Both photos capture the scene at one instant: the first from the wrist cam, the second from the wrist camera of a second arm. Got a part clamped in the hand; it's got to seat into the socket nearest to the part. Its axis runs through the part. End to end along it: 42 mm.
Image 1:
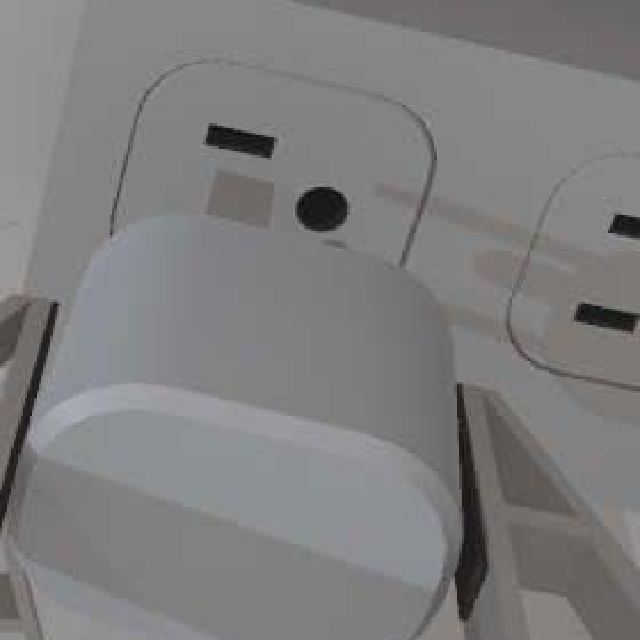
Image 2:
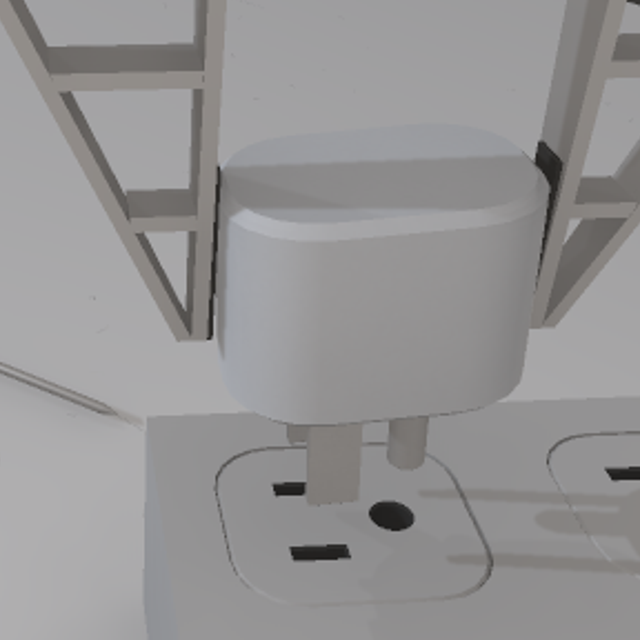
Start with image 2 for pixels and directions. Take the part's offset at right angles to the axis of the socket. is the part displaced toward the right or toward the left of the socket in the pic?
toward the right
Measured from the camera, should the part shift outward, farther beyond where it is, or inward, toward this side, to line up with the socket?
Inward
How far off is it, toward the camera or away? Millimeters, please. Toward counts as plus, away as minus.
-0.6 mm
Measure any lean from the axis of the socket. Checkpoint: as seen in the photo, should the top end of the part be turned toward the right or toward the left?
right
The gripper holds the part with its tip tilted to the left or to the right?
The tip is tilted to the right.
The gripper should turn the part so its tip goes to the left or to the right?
So the tip goes to the left.
